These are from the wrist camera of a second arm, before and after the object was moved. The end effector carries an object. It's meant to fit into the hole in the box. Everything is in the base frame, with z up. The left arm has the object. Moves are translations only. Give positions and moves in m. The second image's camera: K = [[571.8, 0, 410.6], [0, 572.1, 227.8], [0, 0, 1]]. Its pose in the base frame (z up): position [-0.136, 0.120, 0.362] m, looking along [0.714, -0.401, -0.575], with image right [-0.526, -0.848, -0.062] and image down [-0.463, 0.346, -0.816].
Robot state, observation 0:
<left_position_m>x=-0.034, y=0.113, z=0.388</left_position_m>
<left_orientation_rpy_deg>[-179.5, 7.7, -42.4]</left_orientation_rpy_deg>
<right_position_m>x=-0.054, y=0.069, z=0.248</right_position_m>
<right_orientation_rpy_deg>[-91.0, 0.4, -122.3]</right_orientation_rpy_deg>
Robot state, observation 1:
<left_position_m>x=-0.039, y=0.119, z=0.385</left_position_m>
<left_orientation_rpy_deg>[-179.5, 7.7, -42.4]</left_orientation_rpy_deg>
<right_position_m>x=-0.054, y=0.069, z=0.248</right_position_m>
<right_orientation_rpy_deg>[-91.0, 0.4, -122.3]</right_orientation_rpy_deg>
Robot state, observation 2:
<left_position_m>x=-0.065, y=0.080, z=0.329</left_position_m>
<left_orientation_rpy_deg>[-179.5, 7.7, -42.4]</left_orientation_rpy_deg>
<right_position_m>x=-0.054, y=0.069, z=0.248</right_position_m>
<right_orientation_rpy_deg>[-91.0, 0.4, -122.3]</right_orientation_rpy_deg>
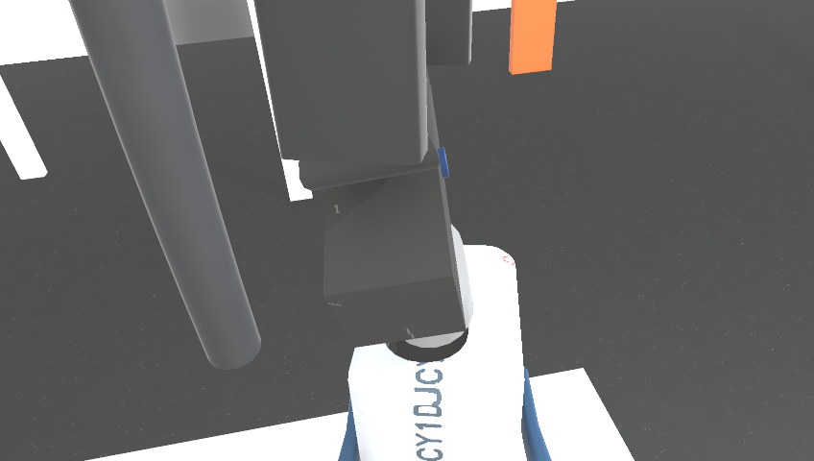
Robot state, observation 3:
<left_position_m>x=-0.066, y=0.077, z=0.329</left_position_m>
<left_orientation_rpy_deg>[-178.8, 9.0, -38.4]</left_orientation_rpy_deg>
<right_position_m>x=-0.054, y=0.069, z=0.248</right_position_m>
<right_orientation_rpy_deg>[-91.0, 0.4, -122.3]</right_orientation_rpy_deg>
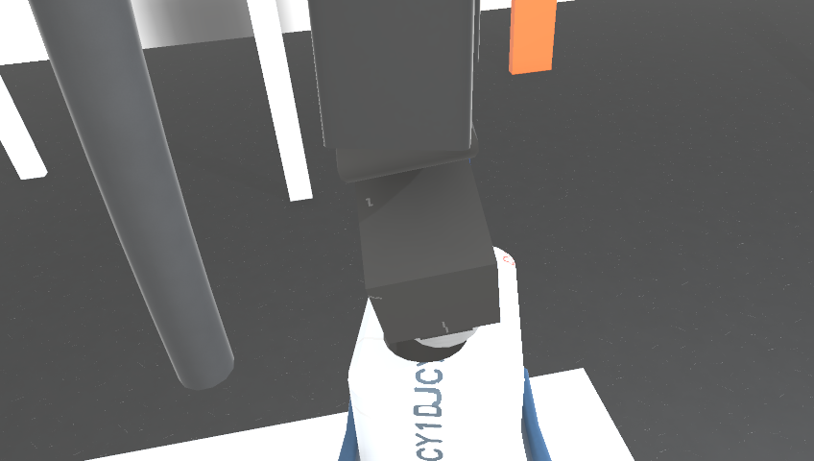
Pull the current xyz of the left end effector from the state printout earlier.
x=-0.066, y=0.077, z=0.329
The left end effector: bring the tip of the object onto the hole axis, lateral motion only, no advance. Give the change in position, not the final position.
x=0.001, y=0.003, z=0.000
